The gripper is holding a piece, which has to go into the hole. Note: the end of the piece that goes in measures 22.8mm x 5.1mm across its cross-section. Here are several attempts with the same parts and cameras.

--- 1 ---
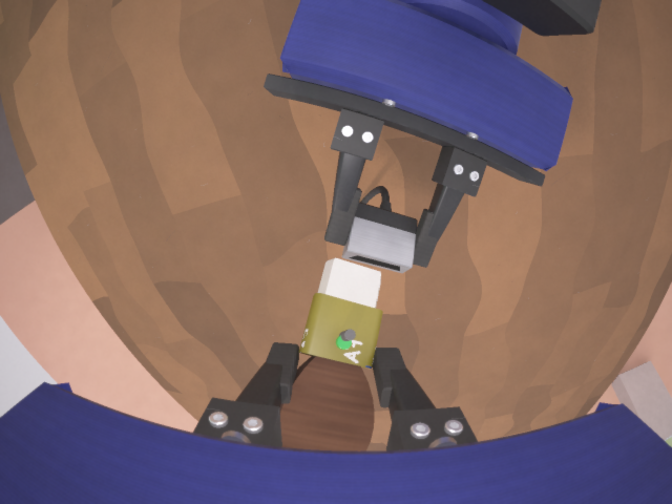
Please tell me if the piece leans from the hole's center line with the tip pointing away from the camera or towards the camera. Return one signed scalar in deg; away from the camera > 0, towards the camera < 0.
+4
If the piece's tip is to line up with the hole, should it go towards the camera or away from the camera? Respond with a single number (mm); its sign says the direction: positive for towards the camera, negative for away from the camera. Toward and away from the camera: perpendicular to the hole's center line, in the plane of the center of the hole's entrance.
-15.5
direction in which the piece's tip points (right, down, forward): [0.22, -0.90, 0.38]

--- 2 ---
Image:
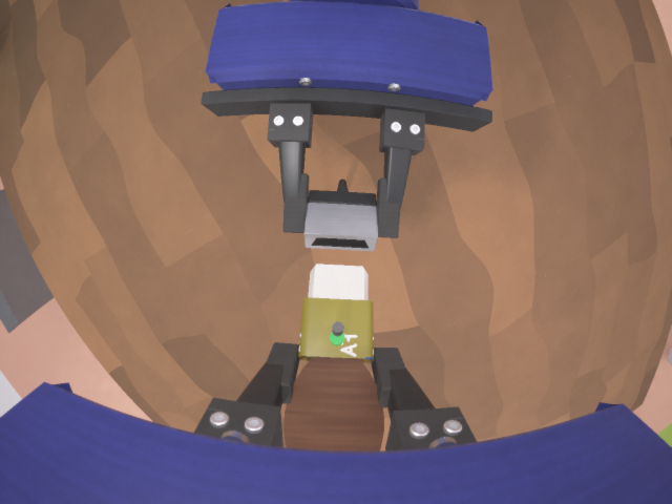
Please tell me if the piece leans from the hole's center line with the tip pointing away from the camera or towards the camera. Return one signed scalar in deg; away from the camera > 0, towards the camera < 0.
0
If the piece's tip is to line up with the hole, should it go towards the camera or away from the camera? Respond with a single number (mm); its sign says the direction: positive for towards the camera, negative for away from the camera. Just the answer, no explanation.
0.0
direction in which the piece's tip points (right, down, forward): [0.03, -0.87, 0.49]

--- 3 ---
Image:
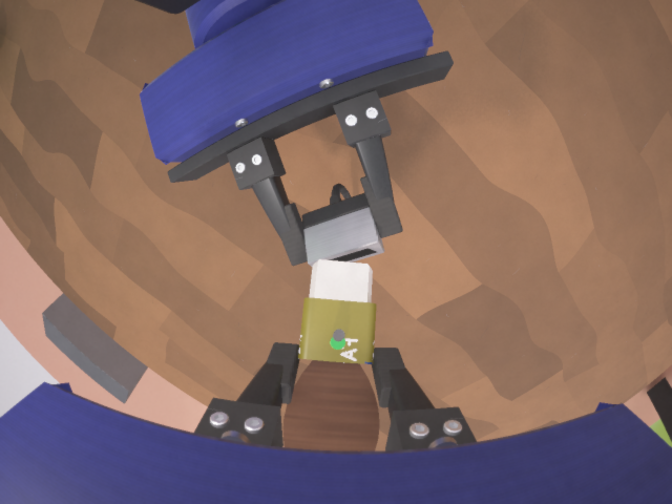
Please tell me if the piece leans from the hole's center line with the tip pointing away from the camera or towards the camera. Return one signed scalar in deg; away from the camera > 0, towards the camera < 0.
-4
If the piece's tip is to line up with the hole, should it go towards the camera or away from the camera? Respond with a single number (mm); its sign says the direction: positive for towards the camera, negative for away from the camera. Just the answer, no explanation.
-6.1
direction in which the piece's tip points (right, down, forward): [0.08, -0.94, 0.34]

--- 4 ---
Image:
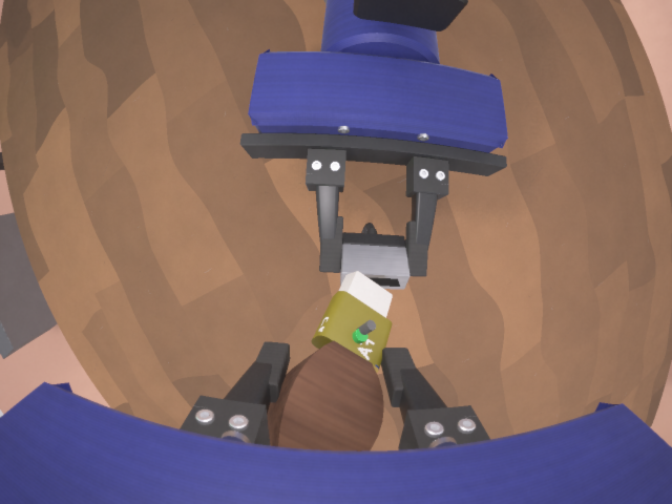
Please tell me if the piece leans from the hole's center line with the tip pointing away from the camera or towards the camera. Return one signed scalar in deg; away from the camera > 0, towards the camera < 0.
+12
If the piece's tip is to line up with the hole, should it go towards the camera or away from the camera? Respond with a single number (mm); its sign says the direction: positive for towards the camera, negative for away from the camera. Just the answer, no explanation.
-3.1
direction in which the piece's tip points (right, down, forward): [0.32, -0.62, 0.72]

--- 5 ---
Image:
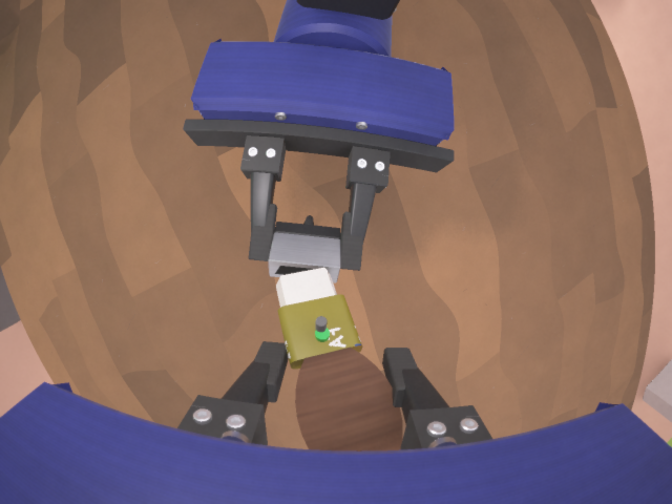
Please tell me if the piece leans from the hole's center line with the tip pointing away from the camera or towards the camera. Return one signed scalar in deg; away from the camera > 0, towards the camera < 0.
-1
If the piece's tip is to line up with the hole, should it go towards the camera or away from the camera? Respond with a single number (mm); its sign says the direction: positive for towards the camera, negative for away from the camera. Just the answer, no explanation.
-2.8
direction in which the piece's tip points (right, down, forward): [-0.29, -0.76, 0.58]

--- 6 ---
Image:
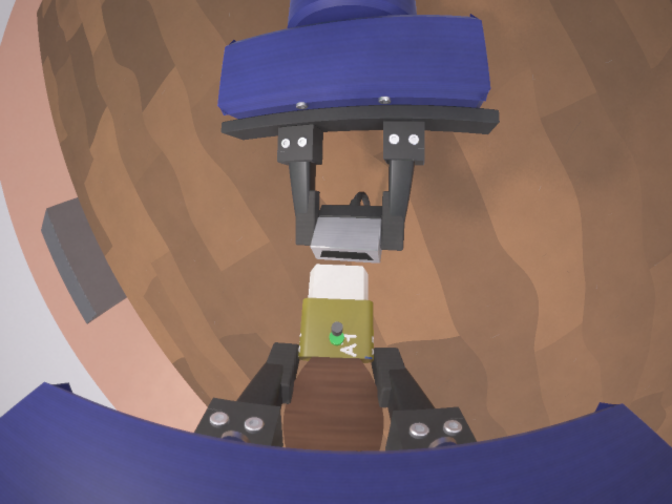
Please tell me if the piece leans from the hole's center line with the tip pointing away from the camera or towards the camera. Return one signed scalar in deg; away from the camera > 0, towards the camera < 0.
+2
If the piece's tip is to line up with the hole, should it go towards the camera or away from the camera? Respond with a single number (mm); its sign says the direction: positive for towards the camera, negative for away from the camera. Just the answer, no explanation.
-8.3
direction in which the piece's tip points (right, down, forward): [0.03, -0.87, 0.49]

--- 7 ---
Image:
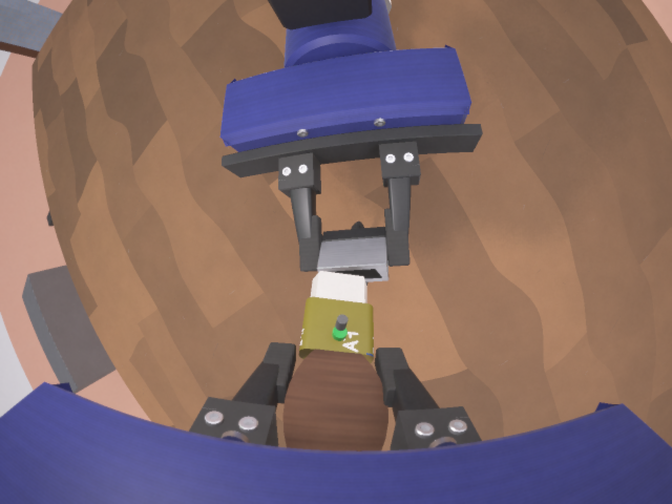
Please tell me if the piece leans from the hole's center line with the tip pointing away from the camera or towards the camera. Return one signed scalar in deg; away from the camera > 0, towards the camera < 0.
0
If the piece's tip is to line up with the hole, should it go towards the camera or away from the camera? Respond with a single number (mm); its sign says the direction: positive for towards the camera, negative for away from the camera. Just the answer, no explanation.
-1.6
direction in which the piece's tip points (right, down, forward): [0.05, -0.73, 0.68]

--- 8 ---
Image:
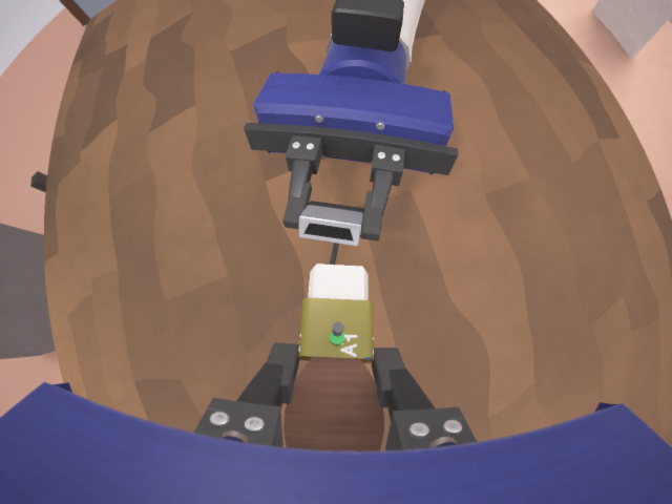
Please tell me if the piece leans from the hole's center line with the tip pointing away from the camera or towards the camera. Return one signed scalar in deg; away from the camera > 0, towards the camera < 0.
-28
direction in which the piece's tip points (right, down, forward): [0.03, -0.87, 0.49]
